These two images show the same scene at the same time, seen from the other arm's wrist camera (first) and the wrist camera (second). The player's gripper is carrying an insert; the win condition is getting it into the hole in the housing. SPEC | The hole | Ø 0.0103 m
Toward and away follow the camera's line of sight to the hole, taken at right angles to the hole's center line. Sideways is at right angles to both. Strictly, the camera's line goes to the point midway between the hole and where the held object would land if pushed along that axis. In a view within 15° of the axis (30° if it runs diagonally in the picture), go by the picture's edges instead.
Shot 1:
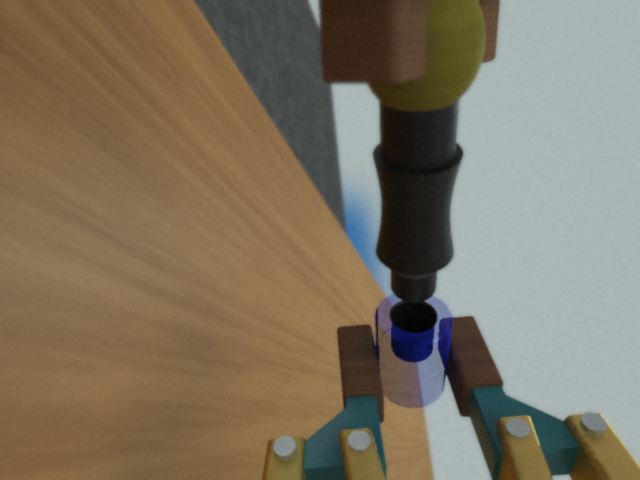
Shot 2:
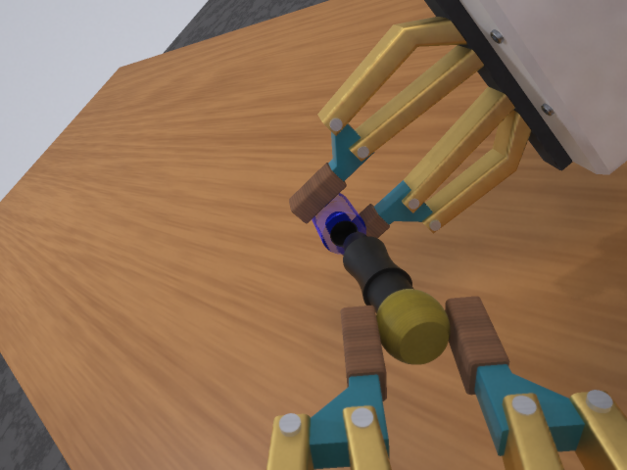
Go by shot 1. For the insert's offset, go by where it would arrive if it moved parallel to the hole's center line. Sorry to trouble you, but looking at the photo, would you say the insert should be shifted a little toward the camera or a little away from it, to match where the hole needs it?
away
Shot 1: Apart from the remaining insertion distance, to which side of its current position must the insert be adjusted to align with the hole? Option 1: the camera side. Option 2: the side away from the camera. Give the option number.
2
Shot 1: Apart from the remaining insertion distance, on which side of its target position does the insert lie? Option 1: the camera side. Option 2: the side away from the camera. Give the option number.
1
